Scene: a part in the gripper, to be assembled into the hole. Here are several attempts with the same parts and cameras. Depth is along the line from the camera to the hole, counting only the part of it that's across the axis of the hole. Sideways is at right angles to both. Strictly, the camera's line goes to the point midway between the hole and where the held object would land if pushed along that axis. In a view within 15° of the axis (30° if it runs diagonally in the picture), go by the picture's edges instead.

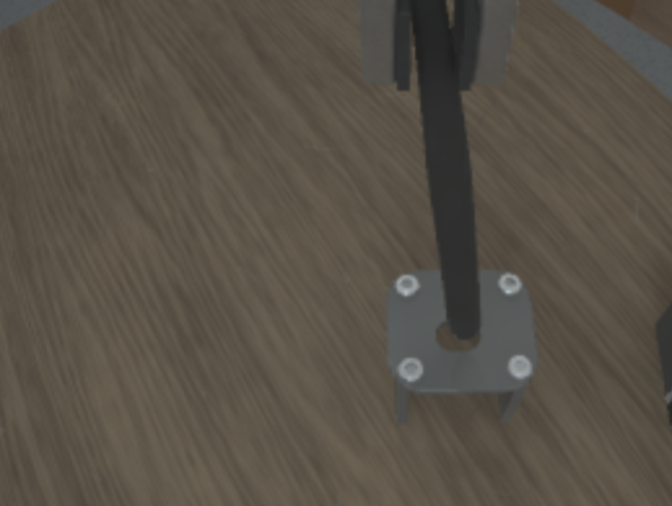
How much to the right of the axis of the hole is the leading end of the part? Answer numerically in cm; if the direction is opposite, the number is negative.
0.2

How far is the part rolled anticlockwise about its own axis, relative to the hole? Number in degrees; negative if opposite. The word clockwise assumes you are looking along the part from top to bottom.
0

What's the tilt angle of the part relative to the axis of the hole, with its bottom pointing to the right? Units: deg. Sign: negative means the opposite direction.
10

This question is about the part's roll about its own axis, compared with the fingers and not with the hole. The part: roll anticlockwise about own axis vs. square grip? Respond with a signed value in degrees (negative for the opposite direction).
-1

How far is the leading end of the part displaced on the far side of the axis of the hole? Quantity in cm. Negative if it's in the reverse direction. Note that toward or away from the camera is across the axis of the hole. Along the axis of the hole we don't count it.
-0.1

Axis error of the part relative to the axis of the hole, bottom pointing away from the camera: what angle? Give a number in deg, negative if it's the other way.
-5

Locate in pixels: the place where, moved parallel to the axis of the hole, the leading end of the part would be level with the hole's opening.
(463, 341)

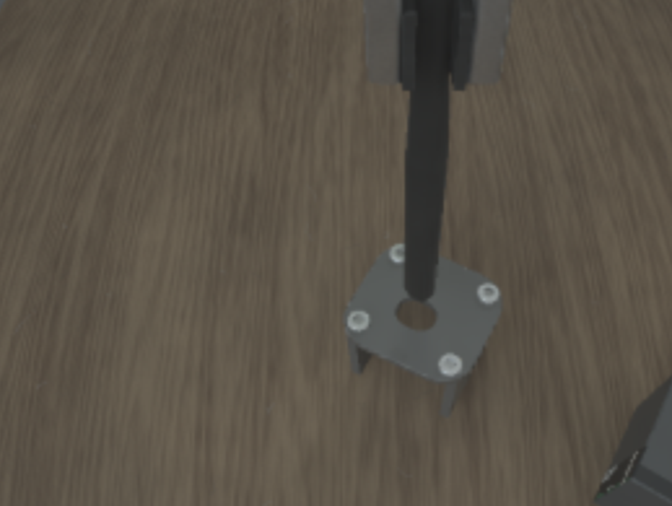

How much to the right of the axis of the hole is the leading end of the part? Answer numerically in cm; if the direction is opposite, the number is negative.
0.0

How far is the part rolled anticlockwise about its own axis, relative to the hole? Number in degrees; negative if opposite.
0

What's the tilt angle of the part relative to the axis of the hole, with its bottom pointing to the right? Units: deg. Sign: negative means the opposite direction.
0

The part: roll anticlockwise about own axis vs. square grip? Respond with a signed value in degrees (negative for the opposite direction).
-29

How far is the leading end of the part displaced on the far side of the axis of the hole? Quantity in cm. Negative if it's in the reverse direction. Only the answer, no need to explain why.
0.0

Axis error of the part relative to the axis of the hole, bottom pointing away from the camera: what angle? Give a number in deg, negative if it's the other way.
0

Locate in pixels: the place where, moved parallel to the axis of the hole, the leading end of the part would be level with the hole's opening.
(417, 313)

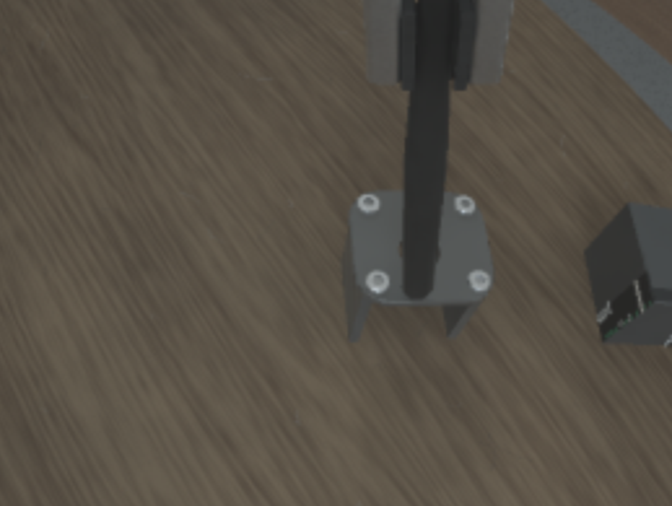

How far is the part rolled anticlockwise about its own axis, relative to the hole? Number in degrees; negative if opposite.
-1

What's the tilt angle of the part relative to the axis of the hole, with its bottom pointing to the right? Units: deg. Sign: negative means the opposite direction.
11

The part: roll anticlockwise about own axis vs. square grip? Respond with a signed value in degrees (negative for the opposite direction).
5

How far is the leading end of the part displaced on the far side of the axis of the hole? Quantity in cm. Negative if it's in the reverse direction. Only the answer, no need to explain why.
-1.3

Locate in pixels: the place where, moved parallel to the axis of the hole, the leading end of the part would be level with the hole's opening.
(416, 295)

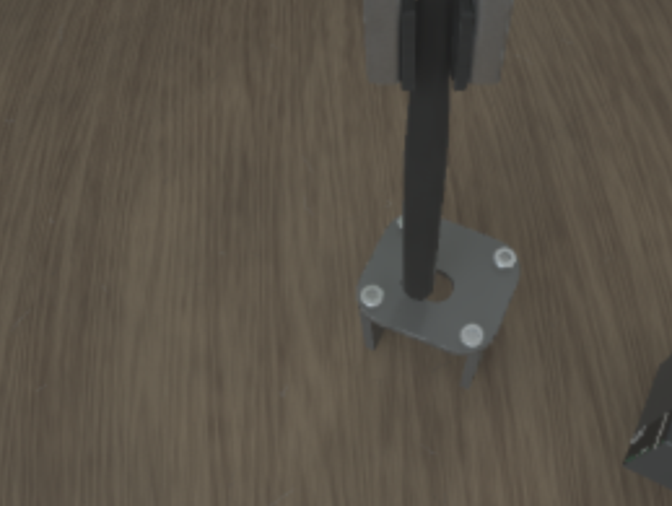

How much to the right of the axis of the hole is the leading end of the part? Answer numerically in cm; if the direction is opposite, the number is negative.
-0.4

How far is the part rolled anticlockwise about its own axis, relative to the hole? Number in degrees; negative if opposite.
8

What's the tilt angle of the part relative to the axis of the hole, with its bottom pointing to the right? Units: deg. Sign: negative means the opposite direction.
-1

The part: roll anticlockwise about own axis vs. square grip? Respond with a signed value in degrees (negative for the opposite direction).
-17

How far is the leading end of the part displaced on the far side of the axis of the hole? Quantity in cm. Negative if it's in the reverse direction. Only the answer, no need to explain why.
-0.3

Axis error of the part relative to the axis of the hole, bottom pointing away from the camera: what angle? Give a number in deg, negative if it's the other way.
-3

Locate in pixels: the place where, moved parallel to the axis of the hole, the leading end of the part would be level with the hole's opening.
(417, 294)

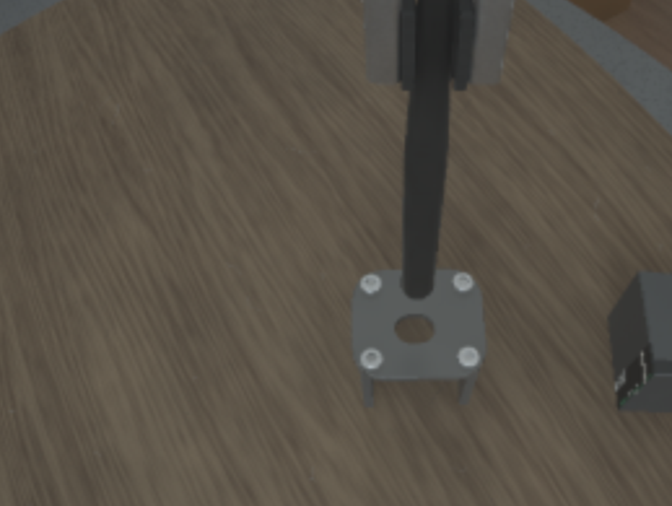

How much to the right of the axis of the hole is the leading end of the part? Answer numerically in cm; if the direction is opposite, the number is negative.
0.0

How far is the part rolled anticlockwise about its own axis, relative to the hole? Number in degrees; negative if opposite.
0

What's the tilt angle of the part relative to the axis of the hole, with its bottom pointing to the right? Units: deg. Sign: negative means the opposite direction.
0

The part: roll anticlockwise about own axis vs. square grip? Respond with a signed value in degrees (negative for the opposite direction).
0

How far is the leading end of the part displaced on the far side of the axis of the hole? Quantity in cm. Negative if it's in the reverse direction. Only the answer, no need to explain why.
0.0

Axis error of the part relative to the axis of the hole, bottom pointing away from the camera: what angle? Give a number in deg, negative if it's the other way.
0

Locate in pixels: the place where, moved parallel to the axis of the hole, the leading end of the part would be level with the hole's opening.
(414, 328)

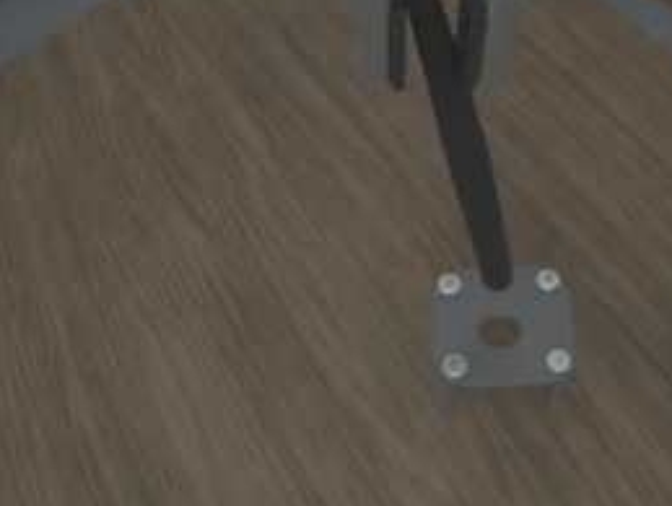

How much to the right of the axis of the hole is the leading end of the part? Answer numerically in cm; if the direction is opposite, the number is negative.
-0.1

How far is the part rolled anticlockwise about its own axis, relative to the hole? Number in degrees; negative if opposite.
0

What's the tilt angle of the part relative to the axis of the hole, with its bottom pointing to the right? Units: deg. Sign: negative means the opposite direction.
9

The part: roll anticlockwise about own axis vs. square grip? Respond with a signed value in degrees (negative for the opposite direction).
0

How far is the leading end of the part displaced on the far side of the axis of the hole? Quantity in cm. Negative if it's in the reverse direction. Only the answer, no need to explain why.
0.8

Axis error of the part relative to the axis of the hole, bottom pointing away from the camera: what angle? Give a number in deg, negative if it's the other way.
2

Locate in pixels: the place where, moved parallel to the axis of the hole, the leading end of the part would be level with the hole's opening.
(497, 303)

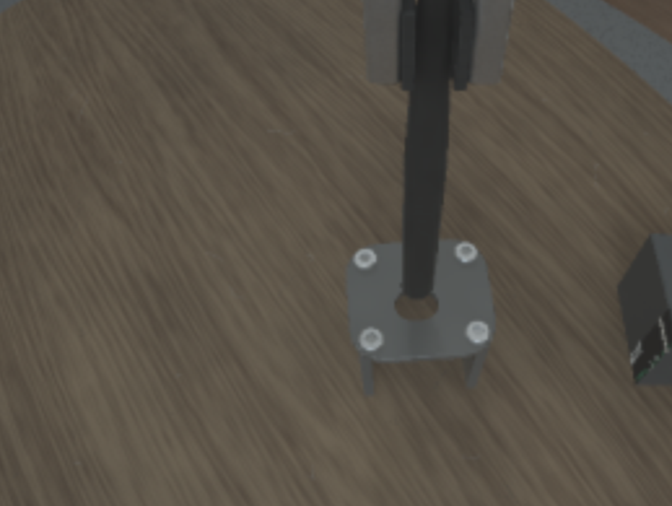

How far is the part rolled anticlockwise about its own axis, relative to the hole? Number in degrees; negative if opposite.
0

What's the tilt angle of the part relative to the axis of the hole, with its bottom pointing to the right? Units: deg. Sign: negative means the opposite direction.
0

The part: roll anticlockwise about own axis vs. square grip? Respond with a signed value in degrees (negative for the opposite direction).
3

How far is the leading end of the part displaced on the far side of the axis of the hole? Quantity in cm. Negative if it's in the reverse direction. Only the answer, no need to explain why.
0.1

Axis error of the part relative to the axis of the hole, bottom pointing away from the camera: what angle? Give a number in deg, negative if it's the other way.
0

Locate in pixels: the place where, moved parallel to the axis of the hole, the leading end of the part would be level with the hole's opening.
(416, 300)

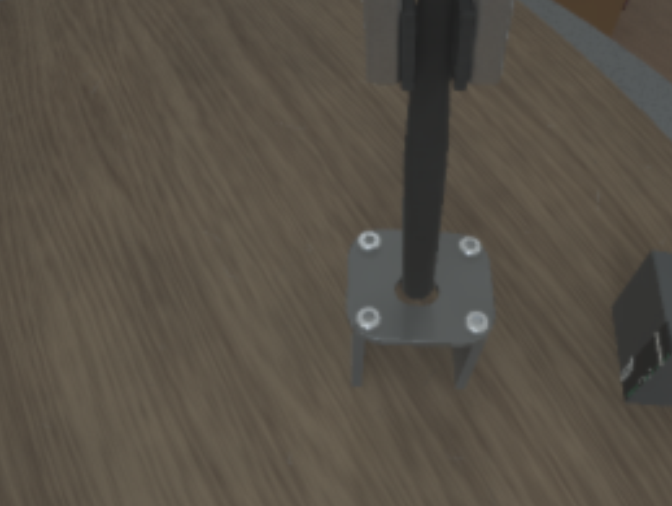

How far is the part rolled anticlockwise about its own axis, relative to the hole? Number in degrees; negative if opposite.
1

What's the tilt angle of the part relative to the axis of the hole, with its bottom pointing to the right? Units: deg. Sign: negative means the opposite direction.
4

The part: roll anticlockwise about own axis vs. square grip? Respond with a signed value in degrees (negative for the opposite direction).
0

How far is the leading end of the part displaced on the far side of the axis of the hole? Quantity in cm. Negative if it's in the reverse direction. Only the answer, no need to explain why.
-0.1

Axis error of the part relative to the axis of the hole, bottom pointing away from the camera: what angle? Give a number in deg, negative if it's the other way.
5

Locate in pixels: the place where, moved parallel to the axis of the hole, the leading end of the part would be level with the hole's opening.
(417, 294)
